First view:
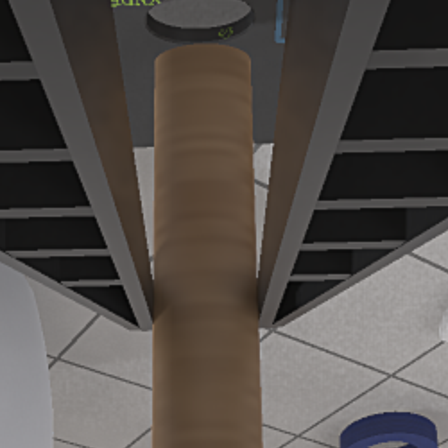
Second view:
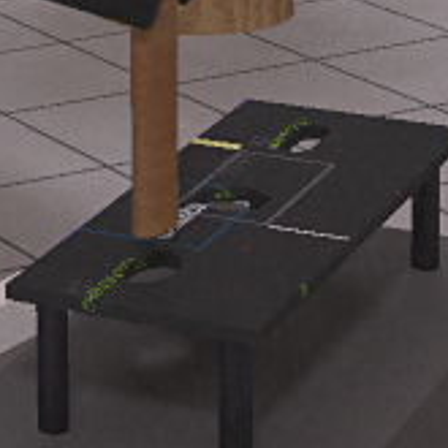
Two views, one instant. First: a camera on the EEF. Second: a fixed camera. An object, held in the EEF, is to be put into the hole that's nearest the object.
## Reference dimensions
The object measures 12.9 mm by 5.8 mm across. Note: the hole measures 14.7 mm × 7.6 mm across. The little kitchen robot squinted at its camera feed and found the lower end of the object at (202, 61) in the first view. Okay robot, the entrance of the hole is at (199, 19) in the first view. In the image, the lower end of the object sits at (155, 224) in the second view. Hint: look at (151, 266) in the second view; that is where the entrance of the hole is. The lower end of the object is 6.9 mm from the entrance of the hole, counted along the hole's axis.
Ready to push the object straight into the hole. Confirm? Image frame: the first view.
Yes. It's lined up and straight, so push it straight in.
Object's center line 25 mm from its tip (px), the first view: (204, 213)
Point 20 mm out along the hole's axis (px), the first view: (201, 136)
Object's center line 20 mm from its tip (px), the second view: (154, 103)
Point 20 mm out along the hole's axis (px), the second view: (151, 145)
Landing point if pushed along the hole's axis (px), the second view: (155, 266)
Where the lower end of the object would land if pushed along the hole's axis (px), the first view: (201, 23)
